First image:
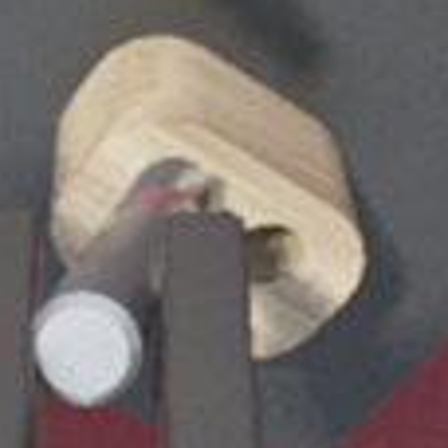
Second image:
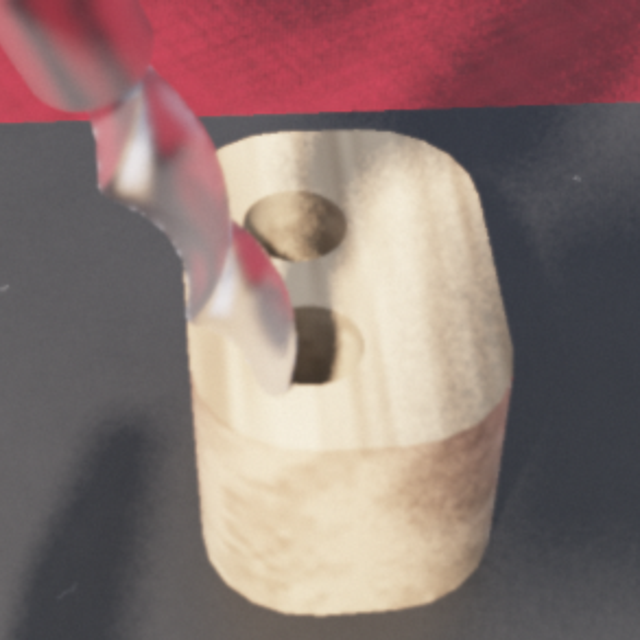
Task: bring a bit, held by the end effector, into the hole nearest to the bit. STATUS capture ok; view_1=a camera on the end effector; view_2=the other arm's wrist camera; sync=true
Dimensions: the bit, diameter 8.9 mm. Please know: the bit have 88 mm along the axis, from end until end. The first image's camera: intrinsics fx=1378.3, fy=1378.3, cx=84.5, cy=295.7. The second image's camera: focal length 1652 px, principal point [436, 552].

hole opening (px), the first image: [173, 197]
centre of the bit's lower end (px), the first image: [176, 174]
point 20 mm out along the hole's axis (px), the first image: [178, 281]
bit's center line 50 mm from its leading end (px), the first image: [136, 249]
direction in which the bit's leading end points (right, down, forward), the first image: [0.15, -0.24, 0.96]
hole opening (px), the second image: [309, 345]
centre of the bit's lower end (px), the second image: [268, 355]
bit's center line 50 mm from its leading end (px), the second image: [84, 45]
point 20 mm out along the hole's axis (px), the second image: [310, 180]
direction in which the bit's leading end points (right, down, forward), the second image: [0.14, 0.29, 0.95]
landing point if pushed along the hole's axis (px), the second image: [268, 366]
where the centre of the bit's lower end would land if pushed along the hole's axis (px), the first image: [176, 168]
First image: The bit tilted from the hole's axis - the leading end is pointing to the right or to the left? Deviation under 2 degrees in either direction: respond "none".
right
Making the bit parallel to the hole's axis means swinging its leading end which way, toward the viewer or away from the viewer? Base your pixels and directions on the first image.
toward
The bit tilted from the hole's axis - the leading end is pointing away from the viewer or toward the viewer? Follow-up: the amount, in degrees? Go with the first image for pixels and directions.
away, 23 degrees
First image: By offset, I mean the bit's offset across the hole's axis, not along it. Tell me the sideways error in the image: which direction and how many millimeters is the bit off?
Right, 0.6 mm
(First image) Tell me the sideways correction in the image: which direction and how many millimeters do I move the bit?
Left, 0.6 mm
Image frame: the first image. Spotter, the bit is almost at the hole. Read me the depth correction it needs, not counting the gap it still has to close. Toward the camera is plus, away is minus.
-4.7 mm
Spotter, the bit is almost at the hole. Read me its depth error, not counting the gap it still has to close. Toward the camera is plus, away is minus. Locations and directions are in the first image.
+4.7 mm
